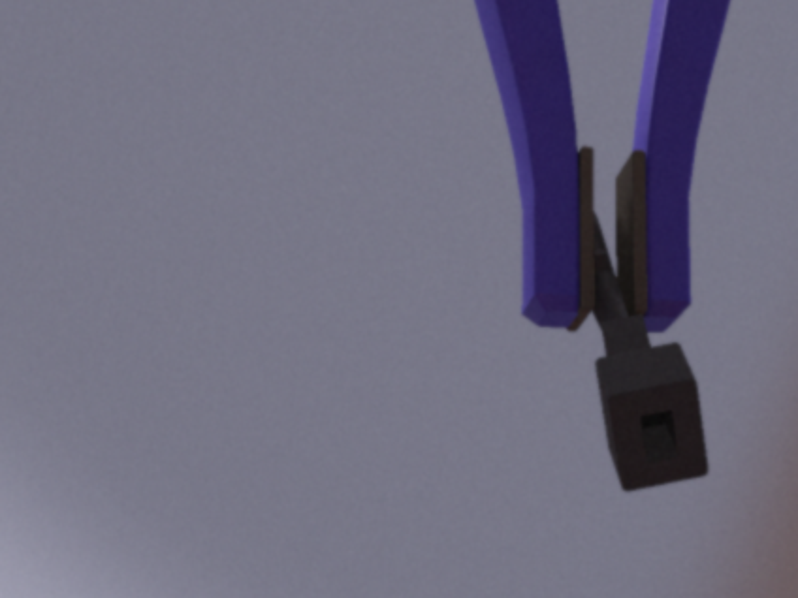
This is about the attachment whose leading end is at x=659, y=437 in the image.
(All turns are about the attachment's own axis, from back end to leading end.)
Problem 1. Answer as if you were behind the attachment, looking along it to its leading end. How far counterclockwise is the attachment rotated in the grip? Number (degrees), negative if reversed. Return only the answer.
-15.8
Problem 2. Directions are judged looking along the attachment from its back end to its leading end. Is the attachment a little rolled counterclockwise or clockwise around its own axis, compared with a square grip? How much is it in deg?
clockwise, 15.8°
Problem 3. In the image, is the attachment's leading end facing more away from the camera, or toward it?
toward
